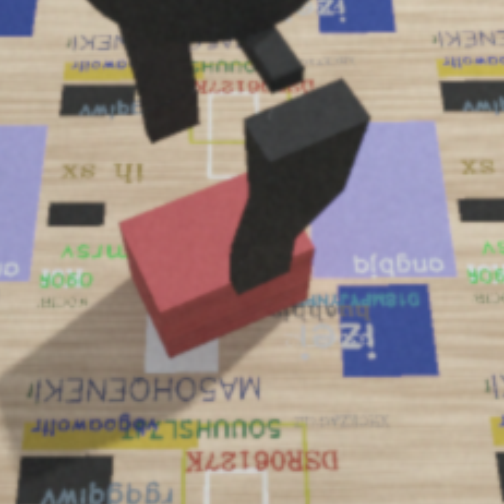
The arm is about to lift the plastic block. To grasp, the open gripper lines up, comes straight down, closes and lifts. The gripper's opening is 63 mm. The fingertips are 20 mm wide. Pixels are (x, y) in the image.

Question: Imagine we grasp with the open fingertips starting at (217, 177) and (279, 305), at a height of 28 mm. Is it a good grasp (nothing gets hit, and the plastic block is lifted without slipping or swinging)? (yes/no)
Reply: yes
